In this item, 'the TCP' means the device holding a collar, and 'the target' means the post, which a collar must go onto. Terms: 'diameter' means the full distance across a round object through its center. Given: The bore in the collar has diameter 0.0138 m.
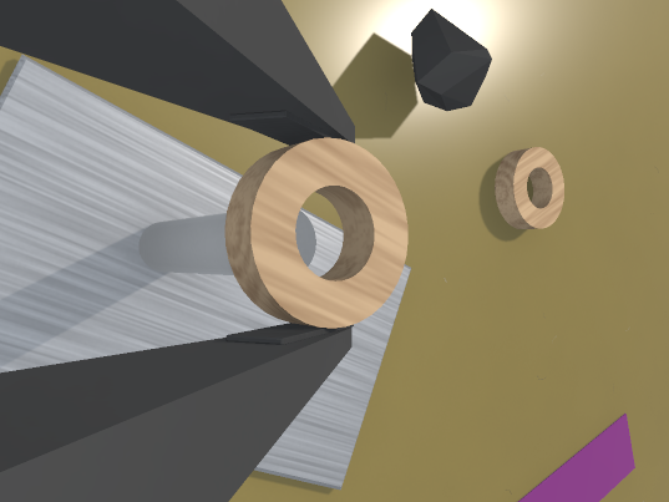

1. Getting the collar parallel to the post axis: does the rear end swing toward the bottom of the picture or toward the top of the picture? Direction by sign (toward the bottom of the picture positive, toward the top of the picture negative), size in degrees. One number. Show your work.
Leading end at (306, 235)
10 mm back along its center line: (344, 232)
If it were straight, that would be at (343, 233)
The difference has a component of 0.1 px toward the top of the picture
At about 7.06 px/mm, that's 0.1 / 7.06 = 0.0 mm
Its rear end leans asin(0.0 / 10) = 0° that way
=> 0
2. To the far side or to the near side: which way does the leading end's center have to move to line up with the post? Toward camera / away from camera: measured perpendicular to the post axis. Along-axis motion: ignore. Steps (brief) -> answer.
Leading end at (306, 235), post at (285, 241)
Gap along the axis ≈ 0.2 mm
Pushed straight on, it lands at (305, 235)
Its miss has a component of 20.8 px to the far side
Scale that way ≈ 5.67 px/mm
Offset = 20.8 / 5.67 = 3.7 mm
=> near side
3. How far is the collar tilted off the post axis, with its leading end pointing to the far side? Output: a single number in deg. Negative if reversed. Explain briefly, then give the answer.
If it were straight, the collar would be seen about 32° from end-on
It's seen about 32° from end-on
Its rear end leans 32 - 32 = 0°
=> 0
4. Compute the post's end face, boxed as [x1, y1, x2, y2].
[252, 205, 316, 277]
